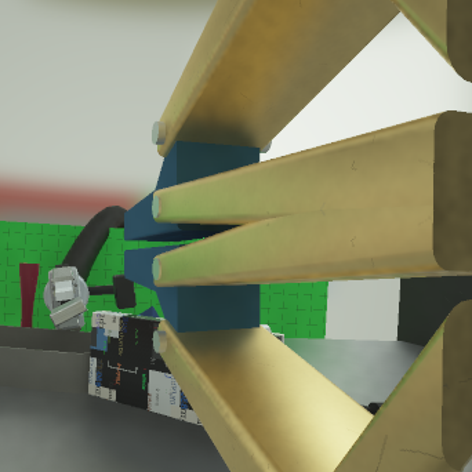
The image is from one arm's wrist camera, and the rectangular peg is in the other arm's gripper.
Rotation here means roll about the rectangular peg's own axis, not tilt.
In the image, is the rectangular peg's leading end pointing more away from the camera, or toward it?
toward
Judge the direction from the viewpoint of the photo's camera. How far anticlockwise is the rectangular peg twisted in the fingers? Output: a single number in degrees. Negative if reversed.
19
